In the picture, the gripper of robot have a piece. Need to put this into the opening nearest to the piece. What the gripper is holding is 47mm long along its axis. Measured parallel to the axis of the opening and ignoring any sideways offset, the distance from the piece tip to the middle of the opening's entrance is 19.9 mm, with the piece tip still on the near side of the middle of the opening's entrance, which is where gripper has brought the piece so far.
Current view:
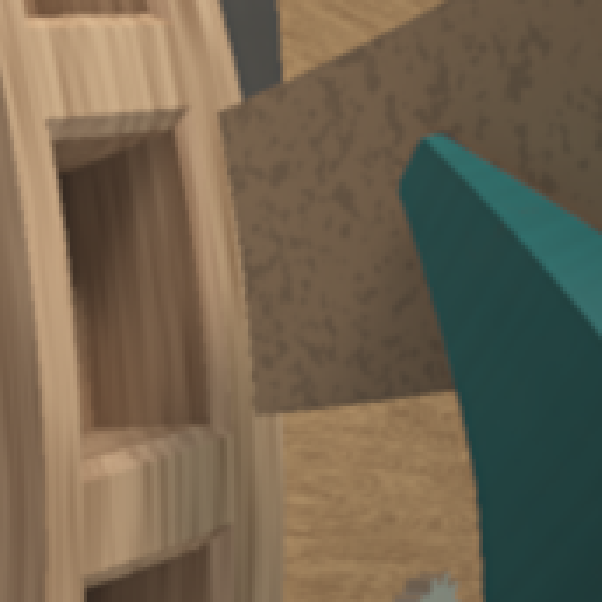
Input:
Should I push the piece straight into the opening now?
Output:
Yes. It's lined up and straight, so guide it straight in.
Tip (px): (279, 253)
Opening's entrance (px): (149, 283)
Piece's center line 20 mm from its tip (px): (438, 205)
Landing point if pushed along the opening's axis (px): (151, 285)
